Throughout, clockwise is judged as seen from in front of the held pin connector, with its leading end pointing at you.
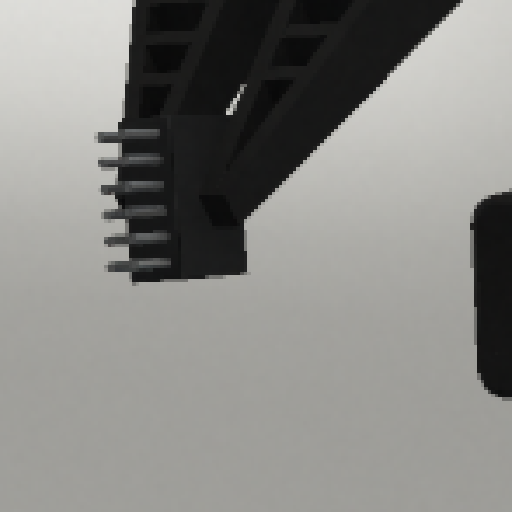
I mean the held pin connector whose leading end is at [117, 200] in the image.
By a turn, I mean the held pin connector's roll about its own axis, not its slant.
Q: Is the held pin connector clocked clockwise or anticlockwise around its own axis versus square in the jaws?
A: anticlockwise

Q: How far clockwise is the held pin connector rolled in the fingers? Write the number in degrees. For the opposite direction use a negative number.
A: -4

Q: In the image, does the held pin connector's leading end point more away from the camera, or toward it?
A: toward
